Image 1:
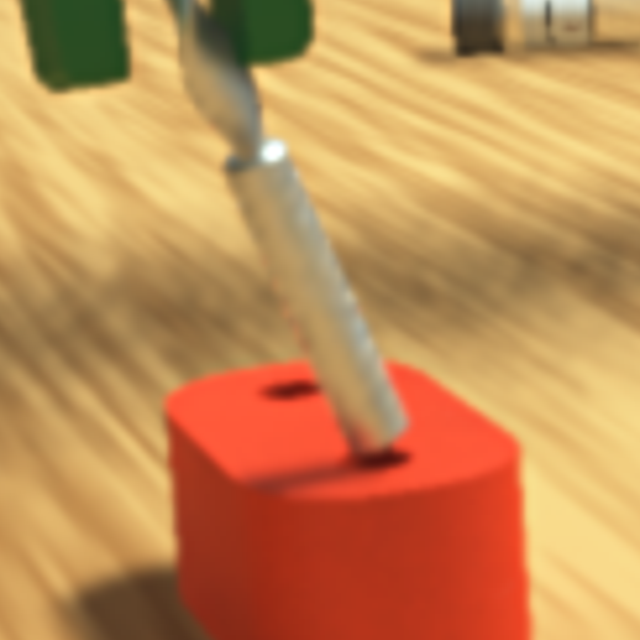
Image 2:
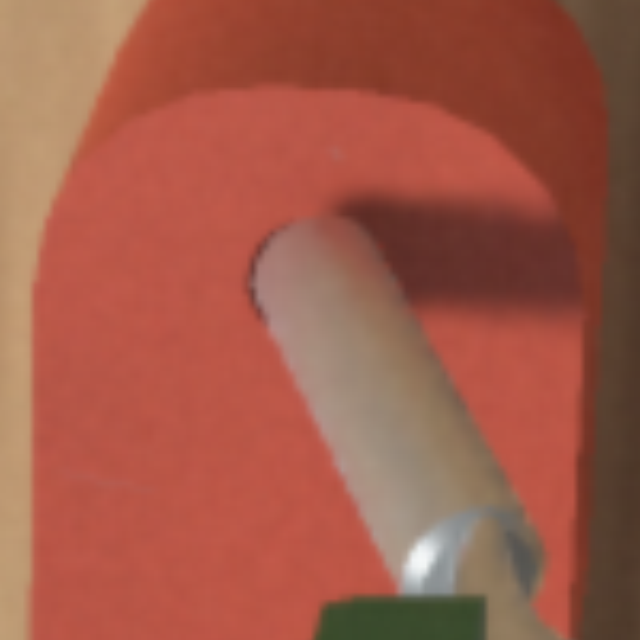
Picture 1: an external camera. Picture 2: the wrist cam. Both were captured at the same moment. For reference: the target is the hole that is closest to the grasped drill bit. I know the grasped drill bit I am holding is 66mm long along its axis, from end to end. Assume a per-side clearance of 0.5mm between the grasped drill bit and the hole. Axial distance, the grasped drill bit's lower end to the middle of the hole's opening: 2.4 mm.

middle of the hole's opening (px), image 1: x=374, y=459
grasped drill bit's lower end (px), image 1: x=380, y=439
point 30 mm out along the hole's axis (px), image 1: x=352, y=133
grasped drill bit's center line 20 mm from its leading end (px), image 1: x=293, y=247
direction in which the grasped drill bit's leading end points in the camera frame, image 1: [0.37, 0.89, 0.26]
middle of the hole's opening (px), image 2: x=320, y=284
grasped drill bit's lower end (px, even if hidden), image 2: x=314, y=269
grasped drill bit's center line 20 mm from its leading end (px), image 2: x=419, y=469
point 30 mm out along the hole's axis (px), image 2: x=222, y=638
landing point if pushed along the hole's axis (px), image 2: x=321, y=244
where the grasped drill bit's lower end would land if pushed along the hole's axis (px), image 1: x=381, y=465
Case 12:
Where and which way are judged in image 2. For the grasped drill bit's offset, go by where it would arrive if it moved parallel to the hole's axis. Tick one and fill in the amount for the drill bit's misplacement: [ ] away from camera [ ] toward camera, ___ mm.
Toward camera, 2 mm
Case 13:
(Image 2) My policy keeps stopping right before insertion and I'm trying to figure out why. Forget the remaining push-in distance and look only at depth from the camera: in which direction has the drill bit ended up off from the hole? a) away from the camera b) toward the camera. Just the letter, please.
b
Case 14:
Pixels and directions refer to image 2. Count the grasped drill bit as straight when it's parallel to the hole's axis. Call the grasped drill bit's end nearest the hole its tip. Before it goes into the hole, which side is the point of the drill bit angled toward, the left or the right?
It's angled toward the left.
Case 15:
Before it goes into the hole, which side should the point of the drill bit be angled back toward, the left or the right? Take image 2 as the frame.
It should be angled back toward the right.
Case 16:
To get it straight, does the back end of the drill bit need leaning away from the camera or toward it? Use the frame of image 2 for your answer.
Away from the camera
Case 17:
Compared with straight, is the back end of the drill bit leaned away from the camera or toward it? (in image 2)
Toward the camera
